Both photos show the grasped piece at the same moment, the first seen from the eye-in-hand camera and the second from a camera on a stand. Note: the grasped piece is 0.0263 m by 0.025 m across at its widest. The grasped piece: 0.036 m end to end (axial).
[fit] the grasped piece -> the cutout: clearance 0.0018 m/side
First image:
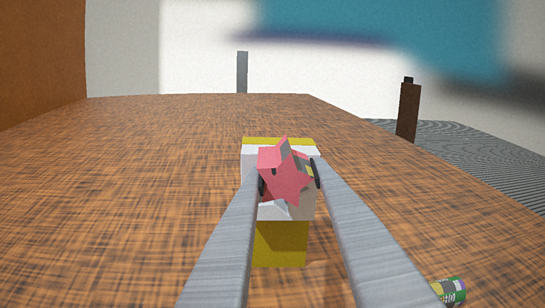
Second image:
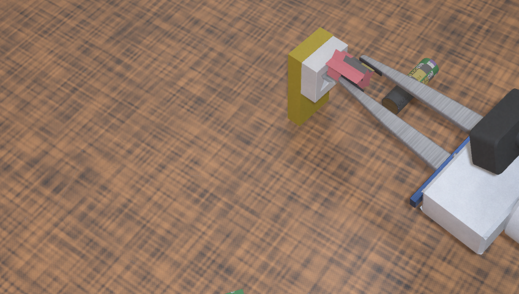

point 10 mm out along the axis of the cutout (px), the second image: x=340, y=79
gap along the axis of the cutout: 0.17 cm
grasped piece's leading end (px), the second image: x=334, y=60
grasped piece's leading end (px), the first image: x=281, y=158
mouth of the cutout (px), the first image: x=279, y=189

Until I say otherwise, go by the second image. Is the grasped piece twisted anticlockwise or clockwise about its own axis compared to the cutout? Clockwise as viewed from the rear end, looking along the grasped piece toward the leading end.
anticlockwise
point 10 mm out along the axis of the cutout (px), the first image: x=280, y=196
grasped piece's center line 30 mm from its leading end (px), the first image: x=284, y=177
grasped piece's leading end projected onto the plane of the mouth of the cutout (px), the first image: x=281, y=157
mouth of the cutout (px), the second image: x=331, y=74

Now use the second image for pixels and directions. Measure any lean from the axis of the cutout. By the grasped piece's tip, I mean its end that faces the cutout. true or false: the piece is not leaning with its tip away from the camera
false

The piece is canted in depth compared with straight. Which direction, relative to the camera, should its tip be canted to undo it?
Toward the camera
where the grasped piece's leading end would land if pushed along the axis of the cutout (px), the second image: x=332, y=59
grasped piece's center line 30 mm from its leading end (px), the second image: x=360, y=77

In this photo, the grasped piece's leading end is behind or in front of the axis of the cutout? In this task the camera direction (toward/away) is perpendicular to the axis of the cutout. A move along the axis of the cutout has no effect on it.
in front

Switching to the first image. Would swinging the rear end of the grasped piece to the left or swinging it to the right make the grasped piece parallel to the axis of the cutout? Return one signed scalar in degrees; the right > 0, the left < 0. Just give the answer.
1
